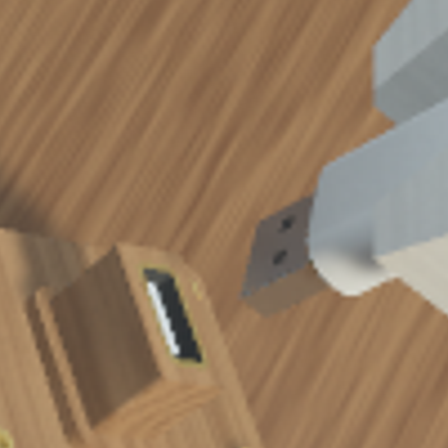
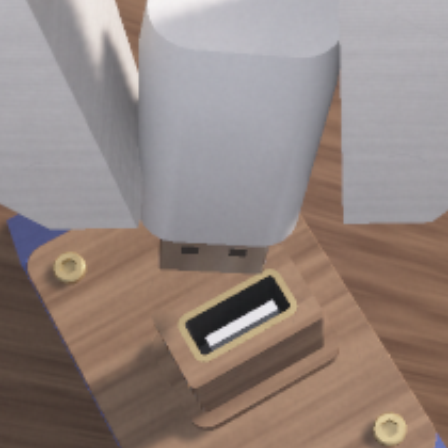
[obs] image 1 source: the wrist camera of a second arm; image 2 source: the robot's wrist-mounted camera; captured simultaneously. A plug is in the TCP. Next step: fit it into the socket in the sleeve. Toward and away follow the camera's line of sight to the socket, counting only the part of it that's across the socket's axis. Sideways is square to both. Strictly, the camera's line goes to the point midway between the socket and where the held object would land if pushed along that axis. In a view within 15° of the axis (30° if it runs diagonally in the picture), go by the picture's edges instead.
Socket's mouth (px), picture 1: [172, 314]
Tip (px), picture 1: [260, 270]
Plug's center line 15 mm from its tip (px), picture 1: [359, 220]
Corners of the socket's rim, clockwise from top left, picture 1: [141, 267], [171, 272], [204, 363], [173, 359]
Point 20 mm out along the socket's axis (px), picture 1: [290, 222]
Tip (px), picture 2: [211, 255]
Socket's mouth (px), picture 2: [237, 315]
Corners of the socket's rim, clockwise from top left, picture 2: [183, 322], [271, 273], [292, 307], [202, 357]
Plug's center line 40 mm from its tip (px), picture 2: [241, 50]
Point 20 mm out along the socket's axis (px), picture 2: [221, 257]
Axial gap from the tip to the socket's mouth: 10.9 mm
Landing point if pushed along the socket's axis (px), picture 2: [220, 286]
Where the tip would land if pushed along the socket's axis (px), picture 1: [198, 318]
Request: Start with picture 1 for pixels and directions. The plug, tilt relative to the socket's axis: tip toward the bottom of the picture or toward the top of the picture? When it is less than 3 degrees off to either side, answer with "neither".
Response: Up
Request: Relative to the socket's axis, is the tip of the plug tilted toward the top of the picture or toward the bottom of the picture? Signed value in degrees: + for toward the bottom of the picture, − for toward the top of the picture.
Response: -9
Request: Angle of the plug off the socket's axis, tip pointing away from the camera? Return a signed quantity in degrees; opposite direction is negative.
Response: 6
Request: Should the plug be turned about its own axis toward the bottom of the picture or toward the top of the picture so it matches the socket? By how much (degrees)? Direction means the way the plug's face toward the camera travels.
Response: Down, 30 degrees
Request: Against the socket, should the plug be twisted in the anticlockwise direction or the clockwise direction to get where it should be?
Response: anticlockwise
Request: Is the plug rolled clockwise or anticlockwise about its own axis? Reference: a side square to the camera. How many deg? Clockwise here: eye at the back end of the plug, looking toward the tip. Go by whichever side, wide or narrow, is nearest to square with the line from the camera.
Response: Anticlockwise, 36 degrees
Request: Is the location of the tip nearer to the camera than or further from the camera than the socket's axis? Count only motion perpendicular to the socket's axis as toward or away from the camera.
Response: Further
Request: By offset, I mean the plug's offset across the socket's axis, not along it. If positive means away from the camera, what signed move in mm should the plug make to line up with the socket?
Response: -3.8 mm
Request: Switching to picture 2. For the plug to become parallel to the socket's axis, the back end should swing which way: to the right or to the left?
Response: Left
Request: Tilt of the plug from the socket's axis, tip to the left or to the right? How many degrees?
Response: Left, 10 degrees
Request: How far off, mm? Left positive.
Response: 1.1 mm
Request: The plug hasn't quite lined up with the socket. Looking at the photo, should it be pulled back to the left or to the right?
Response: It should be pulled back to the right.
